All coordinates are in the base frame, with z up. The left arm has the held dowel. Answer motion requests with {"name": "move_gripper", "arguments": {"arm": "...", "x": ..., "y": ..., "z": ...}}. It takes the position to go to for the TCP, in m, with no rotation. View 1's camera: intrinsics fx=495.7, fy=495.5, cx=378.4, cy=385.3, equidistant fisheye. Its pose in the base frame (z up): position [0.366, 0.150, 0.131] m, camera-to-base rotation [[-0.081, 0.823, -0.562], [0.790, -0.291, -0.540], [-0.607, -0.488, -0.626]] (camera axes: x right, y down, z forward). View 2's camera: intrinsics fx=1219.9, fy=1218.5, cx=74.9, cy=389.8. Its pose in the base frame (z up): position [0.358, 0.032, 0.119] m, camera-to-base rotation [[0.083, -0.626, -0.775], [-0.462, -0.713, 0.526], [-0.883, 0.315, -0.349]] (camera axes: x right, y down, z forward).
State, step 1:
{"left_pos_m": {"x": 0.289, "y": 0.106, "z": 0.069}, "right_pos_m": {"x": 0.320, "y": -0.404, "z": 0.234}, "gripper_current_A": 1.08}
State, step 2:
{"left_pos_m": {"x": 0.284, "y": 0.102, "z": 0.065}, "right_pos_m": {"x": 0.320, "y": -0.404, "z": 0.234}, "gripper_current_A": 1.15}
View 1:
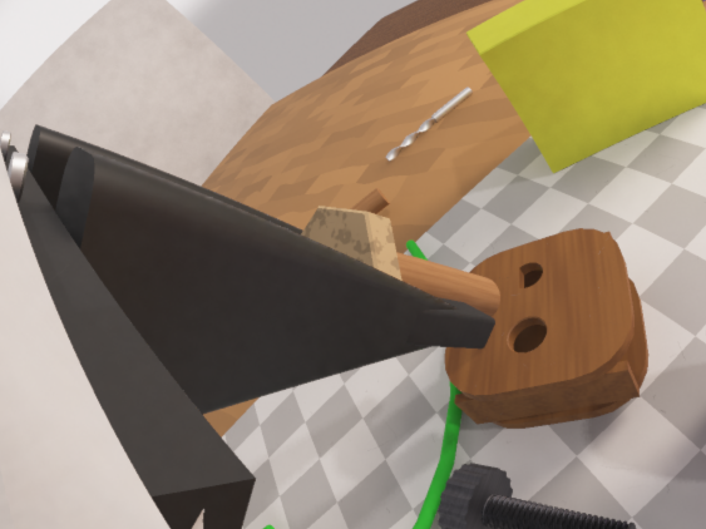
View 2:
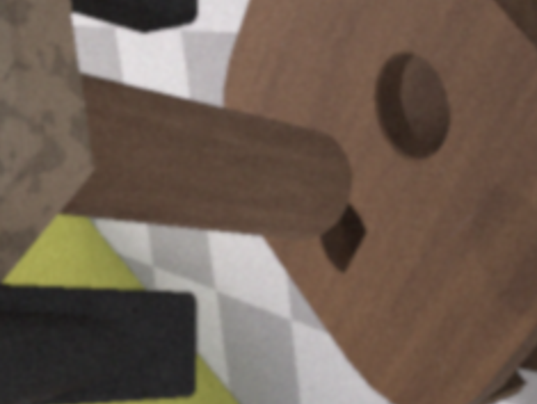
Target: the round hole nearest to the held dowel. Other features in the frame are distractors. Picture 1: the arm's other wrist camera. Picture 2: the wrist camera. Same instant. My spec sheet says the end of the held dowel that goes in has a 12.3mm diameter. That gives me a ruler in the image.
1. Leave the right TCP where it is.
{"name": "move_gripper", "arguments": {"arm": "right", "x": 0.320, "y": -0.404, "z": 0.234}}

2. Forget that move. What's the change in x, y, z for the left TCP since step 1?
{"x": -0.005, "y": -0.004, "z": -0.004}

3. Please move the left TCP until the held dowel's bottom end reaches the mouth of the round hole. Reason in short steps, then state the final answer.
Now at {"x": 0.284, "y": 0.102, "z": 0.065}
Move by {"x": 0.001, "y": 0.005, "z": -0.019}
x: 0.284 + 0.001 = 0.285
y: 0.102 + 0.005 = 0.107
z: 0.065 - 0.019 = 0.046
So: {"name": "move_gripper", "arguments": {"arm": "left", "x": 0.285, "y": 0.107, "z": 0.046}}

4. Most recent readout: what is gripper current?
1.15 A
